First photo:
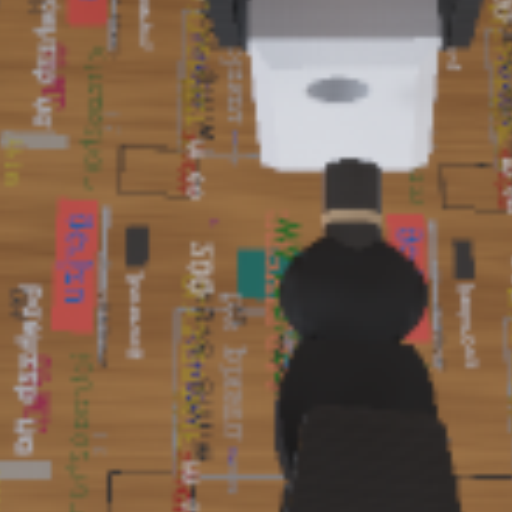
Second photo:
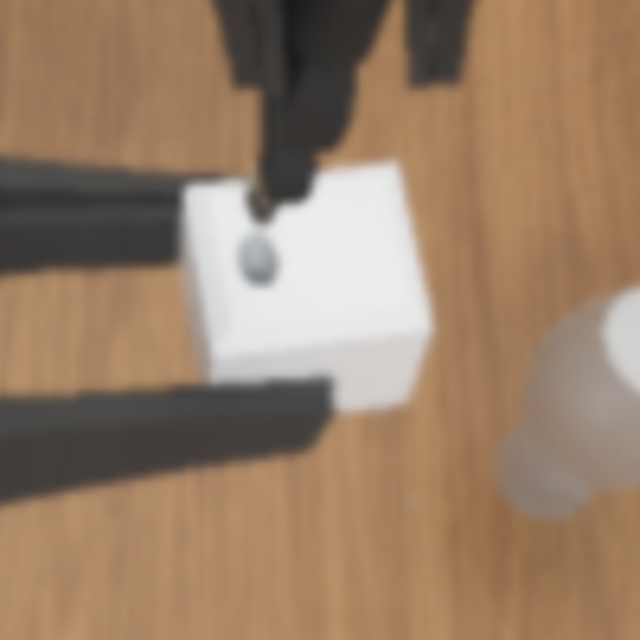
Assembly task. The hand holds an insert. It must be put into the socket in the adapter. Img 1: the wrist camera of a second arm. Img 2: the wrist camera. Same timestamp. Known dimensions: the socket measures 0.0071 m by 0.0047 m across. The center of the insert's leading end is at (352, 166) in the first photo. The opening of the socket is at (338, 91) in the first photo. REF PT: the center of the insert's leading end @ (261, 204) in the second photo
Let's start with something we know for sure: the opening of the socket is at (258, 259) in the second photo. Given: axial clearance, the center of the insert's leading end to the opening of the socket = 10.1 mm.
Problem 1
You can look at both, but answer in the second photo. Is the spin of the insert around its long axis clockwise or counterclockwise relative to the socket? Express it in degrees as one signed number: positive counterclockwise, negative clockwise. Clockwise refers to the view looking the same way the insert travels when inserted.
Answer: -9.1
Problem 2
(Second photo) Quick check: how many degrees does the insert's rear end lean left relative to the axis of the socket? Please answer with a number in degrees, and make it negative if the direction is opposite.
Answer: -6.5
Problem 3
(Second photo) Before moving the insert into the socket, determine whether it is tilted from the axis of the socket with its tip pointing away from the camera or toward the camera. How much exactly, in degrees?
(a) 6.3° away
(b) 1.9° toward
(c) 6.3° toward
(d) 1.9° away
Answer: b
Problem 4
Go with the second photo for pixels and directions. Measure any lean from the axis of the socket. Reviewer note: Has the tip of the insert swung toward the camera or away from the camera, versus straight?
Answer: The tip has swung 1.9° toward the camera.
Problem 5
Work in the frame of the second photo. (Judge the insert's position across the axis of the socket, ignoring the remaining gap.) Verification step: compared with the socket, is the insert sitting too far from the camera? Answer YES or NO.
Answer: YES
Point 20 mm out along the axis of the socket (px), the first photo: (338, 245)
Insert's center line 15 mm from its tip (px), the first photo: (353, 295)
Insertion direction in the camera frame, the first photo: [0.00, -0.87, 0.48]
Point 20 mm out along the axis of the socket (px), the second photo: (269, 171)
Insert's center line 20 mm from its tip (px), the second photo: (297, 103)
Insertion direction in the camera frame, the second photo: [-0.10, 0.38, 0.92]
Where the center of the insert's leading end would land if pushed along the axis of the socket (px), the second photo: (256, 246)
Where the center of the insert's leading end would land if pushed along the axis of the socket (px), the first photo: (352, 91)
